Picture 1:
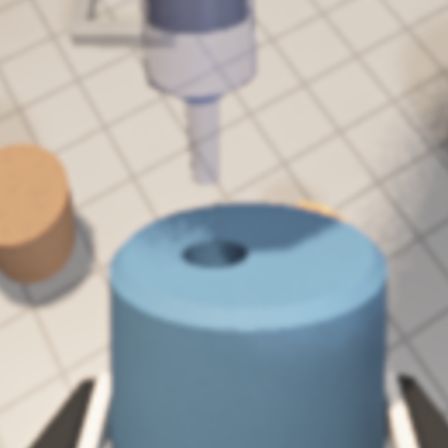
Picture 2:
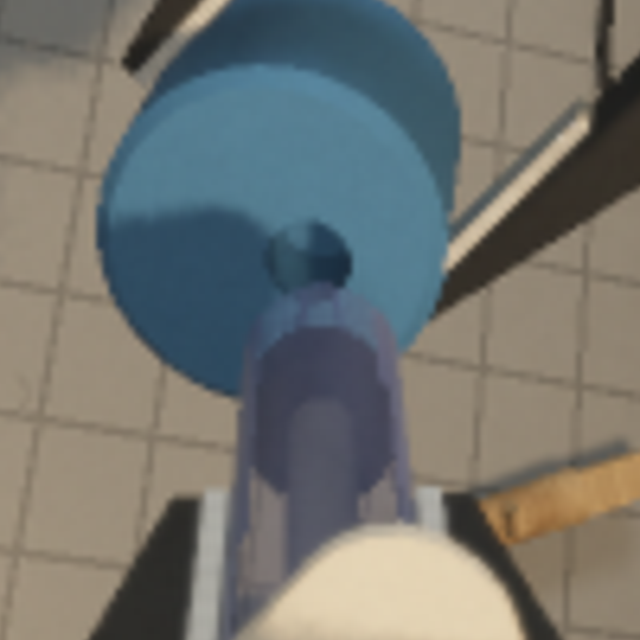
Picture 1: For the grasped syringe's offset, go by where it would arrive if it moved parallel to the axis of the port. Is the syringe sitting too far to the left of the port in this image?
Yes

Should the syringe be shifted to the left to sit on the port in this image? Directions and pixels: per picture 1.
No

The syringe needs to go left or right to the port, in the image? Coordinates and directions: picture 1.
Right

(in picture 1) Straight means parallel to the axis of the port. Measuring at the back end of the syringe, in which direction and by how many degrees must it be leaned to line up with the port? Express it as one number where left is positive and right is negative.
-3°

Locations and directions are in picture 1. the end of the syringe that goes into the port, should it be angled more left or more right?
left

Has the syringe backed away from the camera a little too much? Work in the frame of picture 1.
No

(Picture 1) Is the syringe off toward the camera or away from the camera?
toward the camera

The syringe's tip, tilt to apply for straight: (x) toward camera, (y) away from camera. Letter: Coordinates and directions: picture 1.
x

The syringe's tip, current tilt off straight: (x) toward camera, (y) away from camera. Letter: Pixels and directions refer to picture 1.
y

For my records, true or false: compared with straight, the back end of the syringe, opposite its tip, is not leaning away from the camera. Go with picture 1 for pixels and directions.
True
